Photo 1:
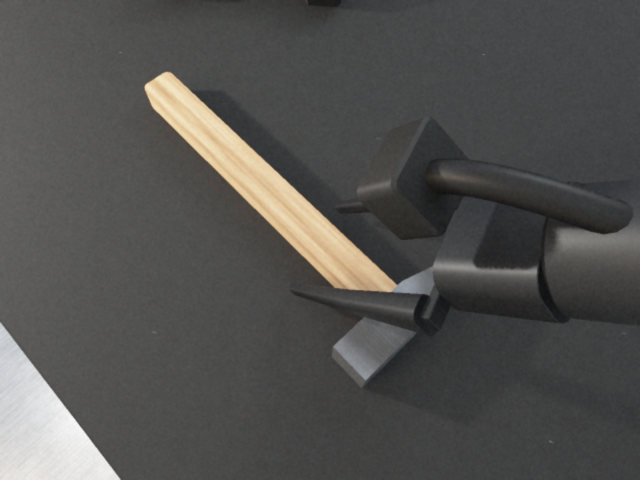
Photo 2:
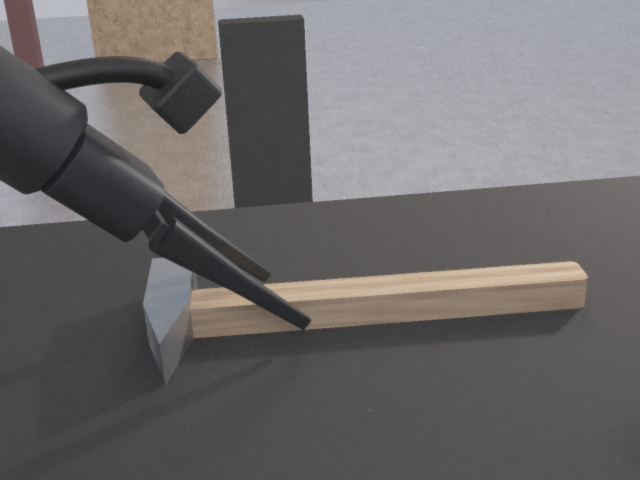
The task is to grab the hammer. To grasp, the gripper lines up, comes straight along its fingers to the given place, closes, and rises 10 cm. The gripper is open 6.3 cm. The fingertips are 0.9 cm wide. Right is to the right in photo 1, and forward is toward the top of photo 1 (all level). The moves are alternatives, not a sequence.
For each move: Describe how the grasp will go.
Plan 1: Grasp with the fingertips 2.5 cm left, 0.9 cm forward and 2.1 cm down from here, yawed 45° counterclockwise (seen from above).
A finger hits the hammer on the way in.
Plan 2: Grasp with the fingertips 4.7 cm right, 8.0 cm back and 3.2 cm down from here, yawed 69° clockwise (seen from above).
A finger hits the table on the way in.
